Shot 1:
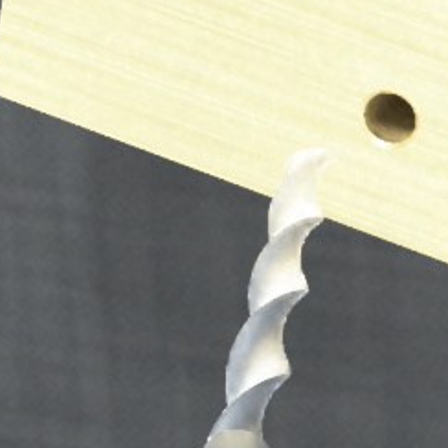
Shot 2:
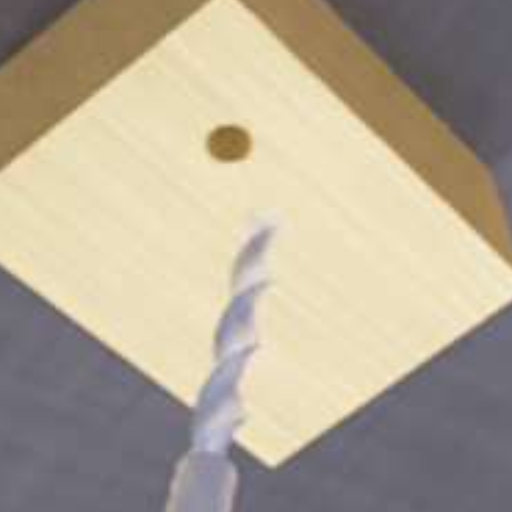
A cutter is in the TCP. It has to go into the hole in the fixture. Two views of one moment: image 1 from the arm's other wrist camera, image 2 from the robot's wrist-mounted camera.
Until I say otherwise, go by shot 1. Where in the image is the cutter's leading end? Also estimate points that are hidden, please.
[309, 159]
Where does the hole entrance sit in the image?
[388, 120]
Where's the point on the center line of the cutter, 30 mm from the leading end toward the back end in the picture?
[252, 395]
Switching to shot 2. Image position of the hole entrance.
[229, 146]
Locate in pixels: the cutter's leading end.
[267, 218]
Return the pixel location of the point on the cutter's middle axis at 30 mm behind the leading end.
[219, 421]
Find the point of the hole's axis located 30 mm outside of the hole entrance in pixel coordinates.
[252, 371]
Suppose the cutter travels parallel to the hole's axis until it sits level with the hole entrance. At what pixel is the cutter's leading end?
[260, 163]
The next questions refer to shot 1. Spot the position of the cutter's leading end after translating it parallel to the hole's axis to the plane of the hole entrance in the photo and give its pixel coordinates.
[347, 113]
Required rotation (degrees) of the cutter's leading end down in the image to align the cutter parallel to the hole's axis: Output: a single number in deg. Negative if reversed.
+1
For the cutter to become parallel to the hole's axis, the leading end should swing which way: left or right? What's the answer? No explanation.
right
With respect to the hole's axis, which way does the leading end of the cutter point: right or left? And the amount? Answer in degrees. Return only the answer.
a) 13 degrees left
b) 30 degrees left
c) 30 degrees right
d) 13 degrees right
a
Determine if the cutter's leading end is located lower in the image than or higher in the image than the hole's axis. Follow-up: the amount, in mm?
0 mm
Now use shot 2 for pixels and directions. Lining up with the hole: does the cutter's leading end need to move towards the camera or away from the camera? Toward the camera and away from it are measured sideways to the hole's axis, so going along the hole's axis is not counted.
towards
